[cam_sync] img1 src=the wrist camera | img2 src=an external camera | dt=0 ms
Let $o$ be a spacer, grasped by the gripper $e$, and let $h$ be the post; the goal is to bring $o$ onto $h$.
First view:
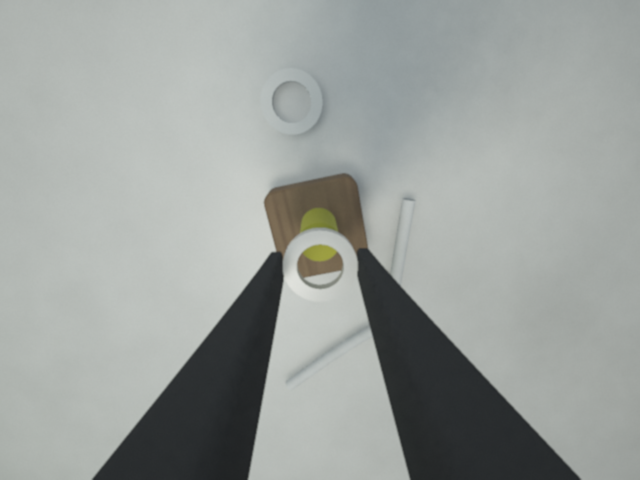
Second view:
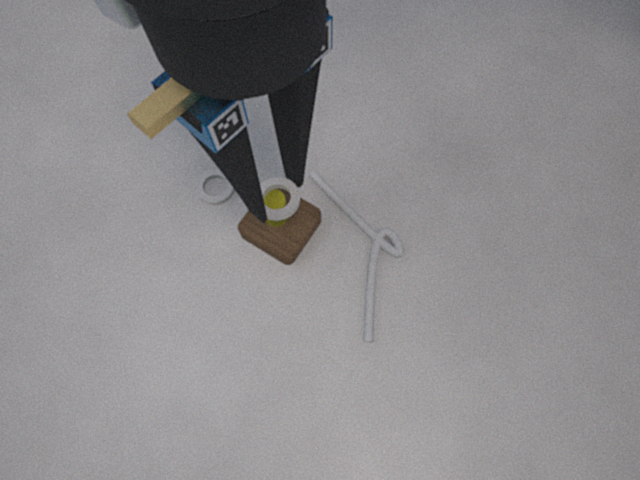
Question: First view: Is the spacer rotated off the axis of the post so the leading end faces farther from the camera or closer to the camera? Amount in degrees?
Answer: 4 degrees farther

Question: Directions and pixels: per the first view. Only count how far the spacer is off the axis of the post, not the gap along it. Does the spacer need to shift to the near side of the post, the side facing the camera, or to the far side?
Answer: near

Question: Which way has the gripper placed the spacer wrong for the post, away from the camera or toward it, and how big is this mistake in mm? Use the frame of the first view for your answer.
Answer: Away from the camera, 5.4 mm.

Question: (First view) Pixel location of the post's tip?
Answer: [319, 242]

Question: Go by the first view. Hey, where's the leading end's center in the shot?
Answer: [320, 262]

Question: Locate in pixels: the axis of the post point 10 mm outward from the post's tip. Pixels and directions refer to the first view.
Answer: [319, 251]

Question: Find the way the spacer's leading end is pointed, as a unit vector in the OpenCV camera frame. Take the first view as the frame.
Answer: [-0.01, -0.25, 0.97]

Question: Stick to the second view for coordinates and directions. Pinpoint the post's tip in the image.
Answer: [272, 200]

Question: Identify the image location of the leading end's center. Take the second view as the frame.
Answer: [277, 200]

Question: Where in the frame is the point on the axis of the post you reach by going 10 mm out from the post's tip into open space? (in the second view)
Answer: [270, 192]

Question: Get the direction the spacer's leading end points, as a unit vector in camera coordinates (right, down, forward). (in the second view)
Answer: [0.06, 0.39, 0.92]

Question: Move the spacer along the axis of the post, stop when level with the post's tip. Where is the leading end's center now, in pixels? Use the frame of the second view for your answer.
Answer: [278, 205]

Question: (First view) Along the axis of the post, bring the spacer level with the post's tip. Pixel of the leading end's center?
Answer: [319, 255]

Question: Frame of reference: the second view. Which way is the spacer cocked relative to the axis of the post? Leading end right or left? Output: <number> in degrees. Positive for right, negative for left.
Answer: +2

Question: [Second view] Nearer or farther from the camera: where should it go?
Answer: farther
